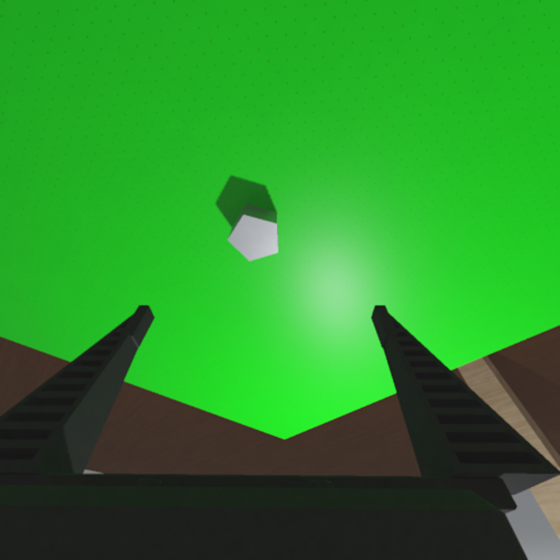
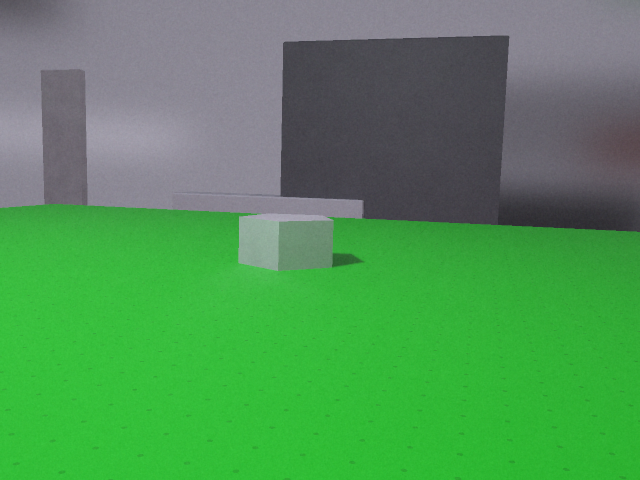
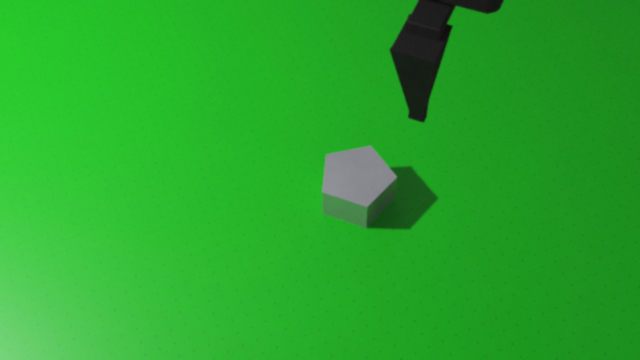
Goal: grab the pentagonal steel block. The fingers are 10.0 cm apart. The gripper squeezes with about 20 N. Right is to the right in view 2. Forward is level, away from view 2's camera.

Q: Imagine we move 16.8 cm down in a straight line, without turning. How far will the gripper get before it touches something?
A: All the way
